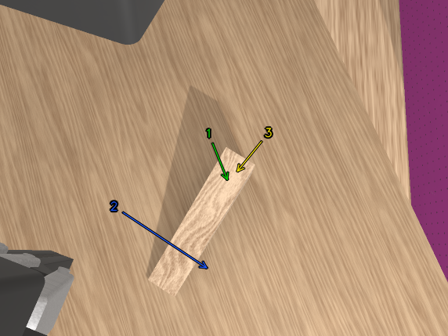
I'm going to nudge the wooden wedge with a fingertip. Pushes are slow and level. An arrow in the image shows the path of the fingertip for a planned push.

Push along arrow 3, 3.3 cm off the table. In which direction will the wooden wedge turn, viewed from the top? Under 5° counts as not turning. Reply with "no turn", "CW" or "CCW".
no turn

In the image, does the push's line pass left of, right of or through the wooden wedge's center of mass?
Through it

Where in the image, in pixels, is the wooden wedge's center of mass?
(211, 206)

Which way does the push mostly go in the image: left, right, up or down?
down

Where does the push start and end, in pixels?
From (261, 141) to (237, 171)
